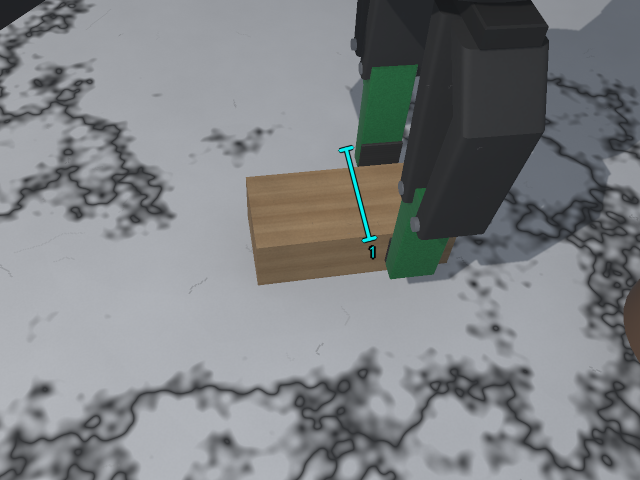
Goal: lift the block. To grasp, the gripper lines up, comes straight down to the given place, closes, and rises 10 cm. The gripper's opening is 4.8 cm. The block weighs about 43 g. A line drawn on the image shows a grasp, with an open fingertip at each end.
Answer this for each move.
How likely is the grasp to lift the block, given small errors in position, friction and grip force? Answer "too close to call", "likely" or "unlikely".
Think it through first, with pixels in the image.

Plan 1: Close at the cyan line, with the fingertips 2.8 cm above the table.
Open fingertips: (346, 149) and (369, 239)
Way in: clear.
Between the pads: nothing. They close 0.4 cm short of it.
Answer: unlikely
